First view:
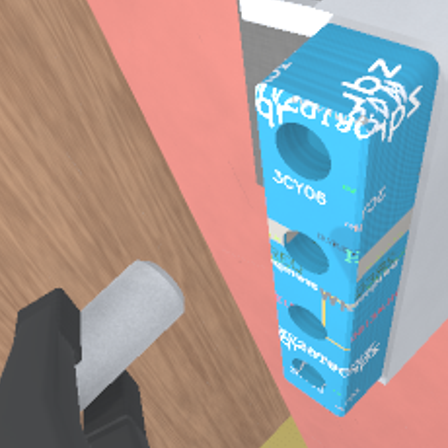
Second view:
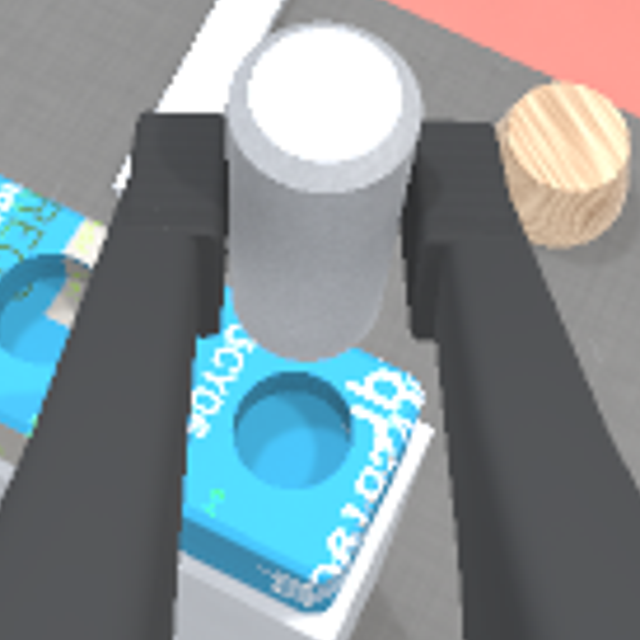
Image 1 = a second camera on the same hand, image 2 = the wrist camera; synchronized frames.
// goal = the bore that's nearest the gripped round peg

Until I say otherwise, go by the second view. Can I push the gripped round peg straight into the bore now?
Yes. It's lined up and straight, so slide it straight in.
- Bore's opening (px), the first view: (302, 152)
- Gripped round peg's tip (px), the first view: (164, 282)
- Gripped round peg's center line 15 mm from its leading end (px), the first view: (118, 325)
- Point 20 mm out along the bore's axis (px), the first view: (247, 204)
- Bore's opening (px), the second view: (293, 429)
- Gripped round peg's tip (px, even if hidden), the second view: (306, 296)
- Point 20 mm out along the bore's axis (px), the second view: (297, 381)
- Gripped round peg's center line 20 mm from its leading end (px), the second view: (313, 218)
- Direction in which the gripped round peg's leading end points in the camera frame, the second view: [-0.10, 0.46, 0.88]
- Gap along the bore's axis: 48 mm
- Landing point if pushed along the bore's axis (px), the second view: (293, 428)
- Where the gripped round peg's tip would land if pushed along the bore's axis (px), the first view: (302, 152)
